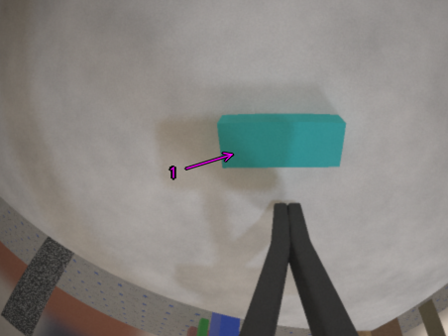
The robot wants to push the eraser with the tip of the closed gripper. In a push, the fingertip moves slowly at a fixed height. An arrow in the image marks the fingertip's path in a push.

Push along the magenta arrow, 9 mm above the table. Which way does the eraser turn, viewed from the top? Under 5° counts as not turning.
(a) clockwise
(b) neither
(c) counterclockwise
b

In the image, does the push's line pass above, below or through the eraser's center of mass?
Through it

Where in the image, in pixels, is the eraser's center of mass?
[281, 140]
